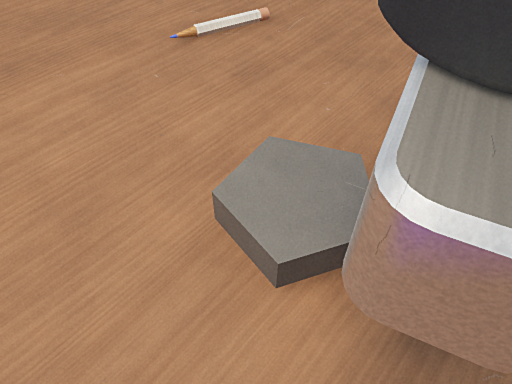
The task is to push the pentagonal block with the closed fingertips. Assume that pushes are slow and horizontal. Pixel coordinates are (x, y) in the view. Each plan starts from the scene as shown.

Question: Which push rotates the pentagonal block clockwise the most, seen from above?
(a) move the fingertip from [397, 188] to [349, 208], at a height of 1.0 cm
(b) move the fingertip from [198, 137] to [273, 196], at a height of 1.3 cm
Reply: (a)

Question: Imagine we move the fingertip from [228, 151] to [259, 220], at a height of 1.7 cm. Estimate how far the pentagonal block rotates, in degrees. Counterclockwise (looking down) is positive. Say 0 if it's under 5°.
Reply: 31

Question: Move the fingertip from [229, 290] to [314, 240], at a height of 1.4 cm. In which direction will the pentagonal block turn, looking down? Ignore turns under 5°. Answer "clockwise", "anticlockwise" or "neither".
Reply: anticlockwise

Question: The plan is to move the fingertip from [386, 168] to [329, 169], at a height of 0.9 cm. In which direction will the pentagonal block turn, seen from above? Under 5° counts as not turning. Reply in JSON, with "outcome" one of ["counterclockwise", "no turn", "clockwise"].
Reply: {"outcome": "counterclockwise"}

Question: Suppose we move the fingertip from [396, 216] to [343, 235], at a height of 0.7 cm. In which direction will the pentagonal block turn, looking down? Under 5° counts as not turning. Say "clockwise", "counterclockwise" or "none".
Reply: clockwise

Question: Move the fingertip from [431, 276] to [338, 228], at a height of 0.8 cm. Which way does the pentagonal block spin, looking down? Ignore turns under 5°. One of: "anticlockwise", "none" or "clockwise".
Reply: none
